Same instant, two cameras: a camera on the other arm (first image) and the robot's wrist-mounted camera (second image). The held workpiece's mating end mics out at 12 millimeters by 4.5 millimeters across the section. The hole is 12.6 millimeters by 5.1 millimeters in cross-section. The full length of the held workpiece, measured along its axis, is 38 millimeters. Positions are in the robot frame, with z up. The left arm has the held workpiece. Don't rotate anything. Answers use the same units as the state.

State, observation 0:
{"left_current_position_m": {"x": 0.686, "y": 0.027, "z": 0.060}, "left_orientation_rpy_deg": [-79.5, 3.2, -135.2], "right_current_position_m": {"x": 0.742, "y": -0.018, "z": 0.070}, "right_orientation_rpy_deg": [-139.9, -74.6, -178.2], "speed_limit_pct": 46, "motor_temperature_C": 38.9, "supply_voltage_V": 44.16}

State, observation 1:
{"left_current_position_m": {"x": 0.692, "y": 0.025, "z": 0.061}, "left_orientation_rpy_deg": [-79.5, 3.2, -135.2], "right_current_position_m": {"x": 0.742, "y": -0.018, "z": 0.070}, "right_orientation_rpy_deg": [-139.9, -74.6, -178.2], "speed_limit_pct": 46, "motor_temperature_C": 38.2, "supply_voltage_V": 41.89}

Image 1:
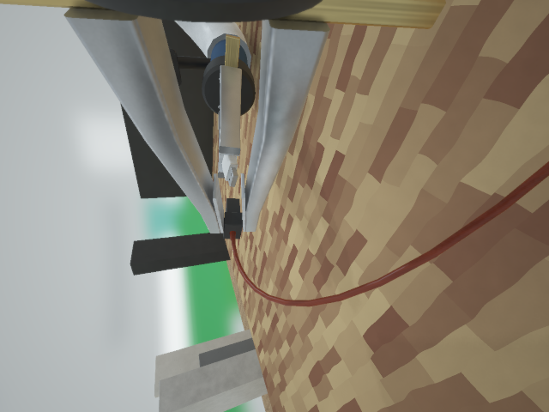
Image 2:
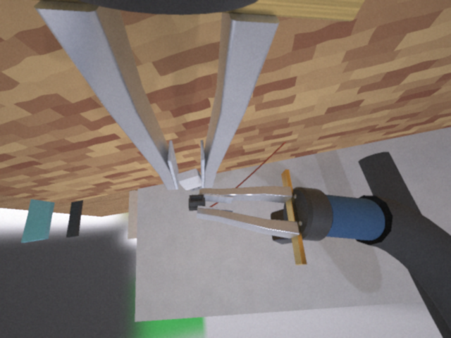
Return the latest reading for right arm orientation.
[-139.9, -74.6, -178.2]
